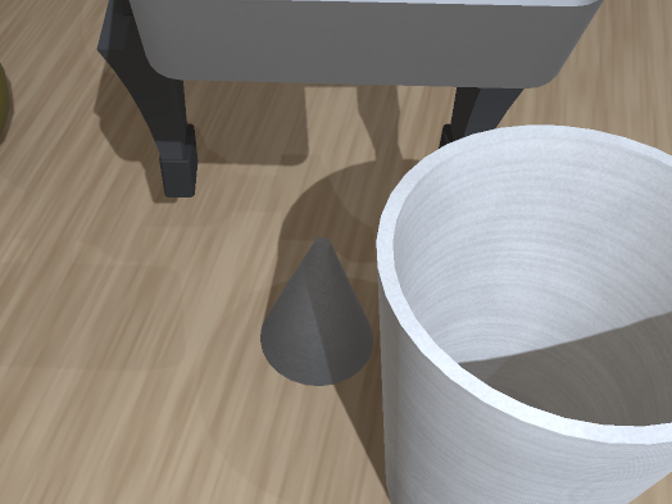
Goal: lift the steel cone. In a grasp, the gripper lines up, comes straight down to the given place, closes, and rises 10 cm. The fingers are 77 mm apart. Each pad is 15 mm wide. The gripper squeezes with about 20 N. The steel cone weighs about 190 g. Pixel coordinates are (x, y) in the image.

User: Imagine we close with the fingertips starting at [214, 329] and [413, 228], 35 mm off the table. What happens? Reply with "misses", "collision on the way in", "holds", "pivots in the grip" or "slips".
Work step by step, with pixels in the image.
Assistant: Way in: clear.
The fingers overlap it by 16 mm from their tips.
Width at the pads: 15 mm
Once gripped, the pads press on it about 20° from head-on.
Weight: about 190 g
Center of mass: [318, 313], 0 mm horizontally from the middle of where it's gripped
The pads can hold that.
Answer: holds
